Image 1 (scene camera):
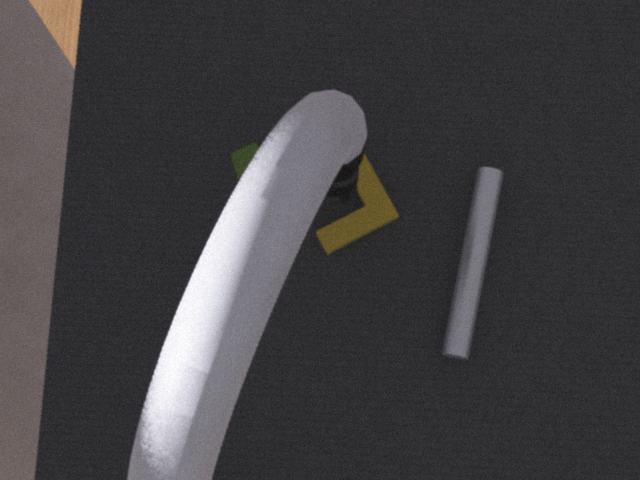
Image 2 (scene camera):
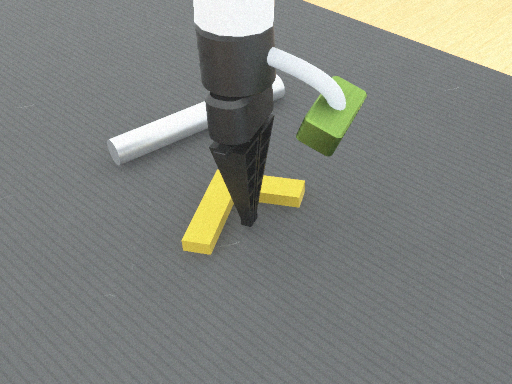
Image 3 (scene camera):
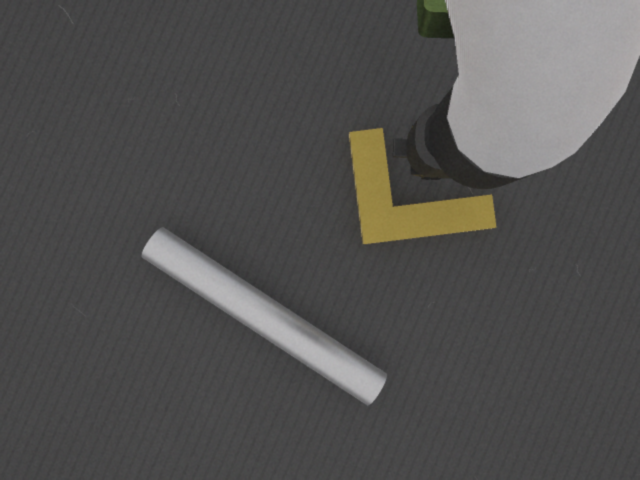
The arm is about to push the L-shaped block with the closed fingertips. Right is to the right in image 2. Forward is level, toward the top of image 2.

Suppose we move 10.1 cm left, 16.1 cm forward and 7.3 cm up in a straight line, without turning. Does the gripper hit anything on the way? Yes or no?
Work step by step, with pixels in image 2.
Path of the gripper's tip: [249, 221] to [149, 70]
Height above the table: 0.5 cm to 7.8 cm
Nothing is in the way.
Answer: No
